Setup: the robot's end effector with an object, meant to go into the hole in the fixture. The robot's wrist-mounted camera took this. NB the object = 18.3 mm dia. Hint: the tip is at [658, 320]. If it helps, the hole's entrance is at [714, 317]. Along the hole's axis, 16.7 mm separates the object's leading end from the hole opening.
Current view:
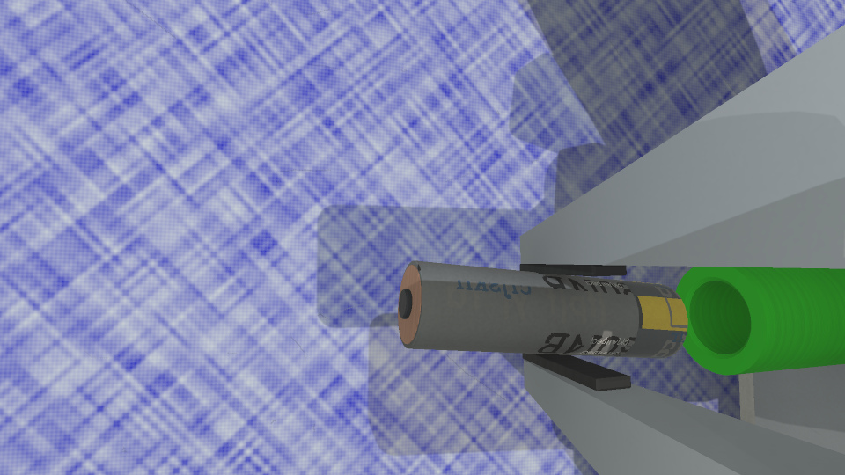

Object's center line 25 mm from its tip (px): [572, 315]
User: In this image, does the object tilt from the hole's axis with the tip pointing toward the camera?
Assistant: No
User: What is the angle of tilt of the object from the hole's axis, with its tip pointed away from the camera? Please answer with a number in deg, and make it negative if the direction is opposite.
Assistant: 4
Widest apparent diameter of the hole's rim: 76 px
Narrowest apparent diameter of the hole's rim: 58 px
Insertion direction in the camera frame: [0.97, -0.01, 0.24]
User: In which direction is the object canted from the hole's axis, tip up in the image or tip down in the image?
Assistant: Down
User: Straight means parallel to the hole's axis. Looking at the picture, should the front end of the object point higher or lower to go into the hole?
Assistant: higher
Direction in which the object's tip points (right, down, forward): [0.95, 0.10, 0.29]
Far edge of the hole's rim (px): [687, 319]
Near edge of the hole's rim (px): [746, 315]
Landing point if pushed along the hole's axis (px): [714, 317]
